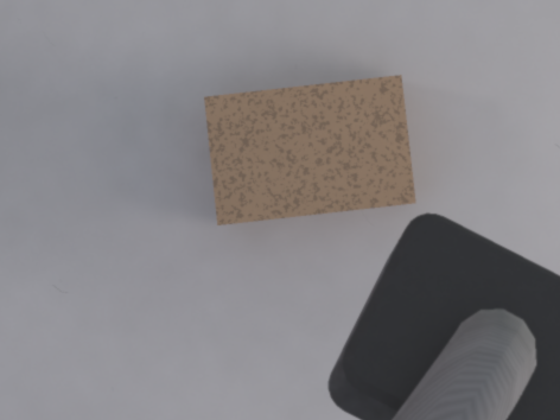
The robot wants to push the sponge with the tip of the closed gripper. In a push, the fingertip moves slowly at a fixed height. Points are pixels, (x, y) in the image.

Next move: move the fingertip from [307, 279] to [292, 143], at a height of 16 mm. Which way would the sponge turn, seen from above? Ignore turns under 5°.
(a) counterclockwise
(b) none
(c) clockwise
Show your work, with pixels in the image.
In the image, it goes mostly up.
The center of mass is at [311, 151].
The push's line passes left of the center of mass.
Pushing up, left of the center of mass, turns it clockwise.
Answer: c
